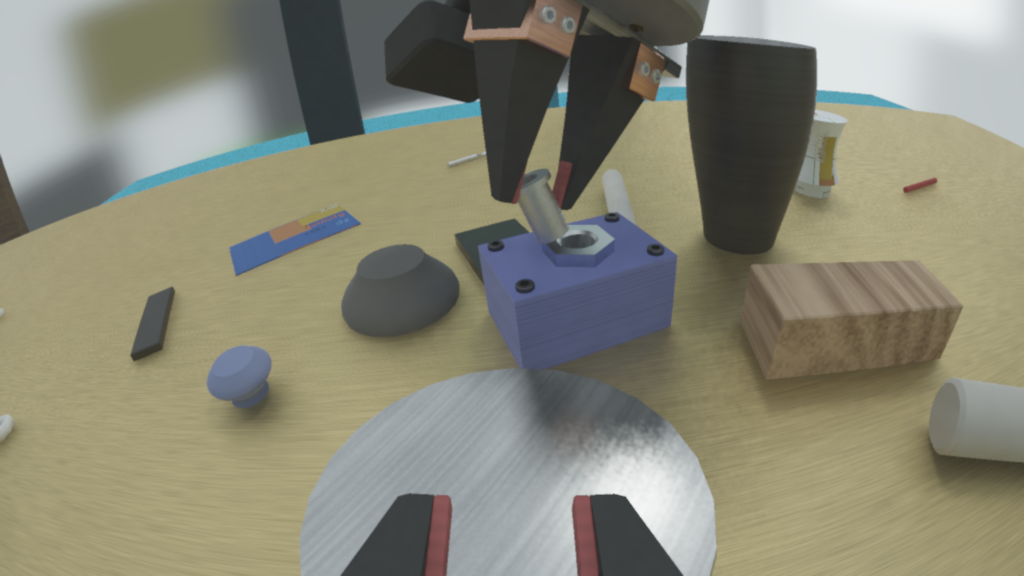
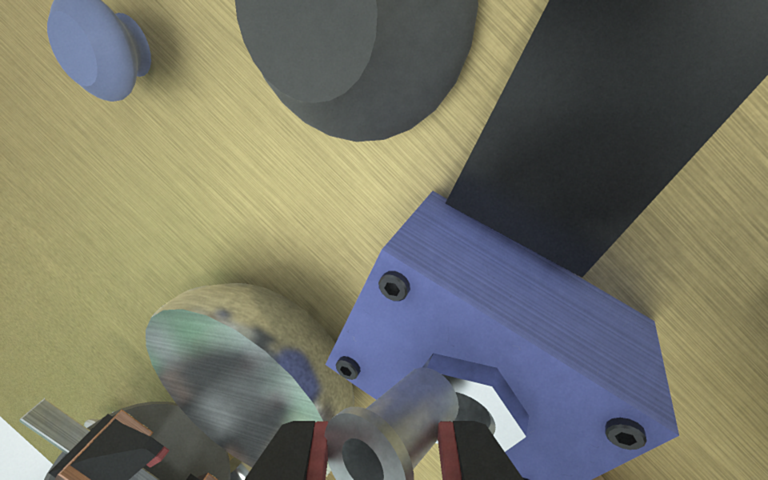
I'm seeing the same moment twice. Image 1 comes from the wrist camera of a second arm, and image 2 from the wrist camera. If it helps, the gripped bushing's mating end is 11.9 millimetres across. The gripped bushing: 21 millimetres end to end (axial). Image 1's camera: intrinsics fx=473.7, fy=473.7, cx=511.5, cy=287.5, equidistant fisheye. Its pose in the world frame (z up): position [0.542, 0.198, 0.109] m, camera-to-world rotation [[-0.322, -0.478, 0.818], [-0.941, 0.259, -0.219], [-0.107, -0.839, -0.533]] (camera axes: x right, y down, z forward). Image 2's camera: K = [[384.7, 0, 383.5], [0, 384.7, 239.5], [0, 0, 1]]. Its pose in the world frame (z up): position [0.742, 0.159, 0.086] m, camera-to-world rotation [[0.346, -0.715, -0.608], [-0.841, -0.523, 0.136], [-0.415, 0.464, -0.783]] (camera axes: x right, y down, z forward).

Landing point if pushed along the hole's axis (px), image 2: (434, 387)
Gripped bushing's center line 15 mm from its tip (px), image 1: (534, 196)
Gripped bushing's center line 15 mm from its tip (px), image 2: (386, 440)
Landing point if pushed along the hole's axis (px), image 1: (553, 240)
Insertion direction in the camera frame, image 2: [0.41, -0.46, 0.78]
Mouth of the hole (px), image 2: (459, 417)
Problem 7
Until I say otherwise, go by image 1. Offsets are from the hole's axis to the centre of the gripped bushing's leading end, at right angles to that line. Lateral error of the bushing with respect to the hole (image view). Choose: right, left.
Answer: Left
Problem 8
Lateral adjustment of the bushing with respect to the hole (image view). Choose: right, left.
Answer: Right
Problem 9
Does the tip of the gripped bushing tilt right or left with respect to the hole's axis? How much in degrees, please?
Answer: 20° right
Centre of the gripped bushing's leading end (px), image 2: (430, 396)
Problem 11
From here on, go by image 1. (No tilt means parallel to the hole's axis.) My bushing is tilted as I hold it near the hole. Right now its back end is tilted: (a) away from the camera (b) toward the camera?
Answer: a
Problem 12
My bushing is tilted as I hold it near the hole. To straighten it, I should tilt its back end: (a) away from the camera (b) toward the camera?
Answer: b
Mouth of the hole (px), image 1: (577, 238)
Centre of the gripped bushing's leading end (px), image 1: (553, 234)
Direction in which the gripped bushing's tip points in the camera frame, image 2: [0.59, -0.16, 0.80]
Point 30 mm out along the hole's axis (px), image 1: (573, 155)
